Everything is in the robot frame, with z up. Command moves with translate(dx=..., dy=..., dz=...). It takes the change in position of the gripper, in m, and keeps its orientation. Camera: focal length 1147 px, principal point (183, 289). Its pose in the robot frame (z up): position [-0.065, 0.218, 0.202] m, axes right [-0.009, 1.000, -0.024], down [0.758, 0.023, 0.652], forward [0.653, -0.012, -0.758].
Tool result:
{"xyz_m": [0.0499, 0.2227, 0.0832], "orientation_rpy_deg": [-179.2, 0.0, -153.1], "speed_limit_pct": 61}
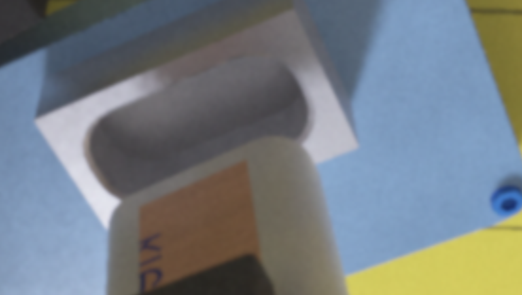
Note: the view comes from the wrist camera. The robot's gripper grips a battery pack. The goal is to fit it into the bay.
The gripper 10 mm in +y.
translate(dx=0.0000, dy=0.0100, dz=0.0000)

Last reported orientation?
[-179.2, 0.0, -153.1]
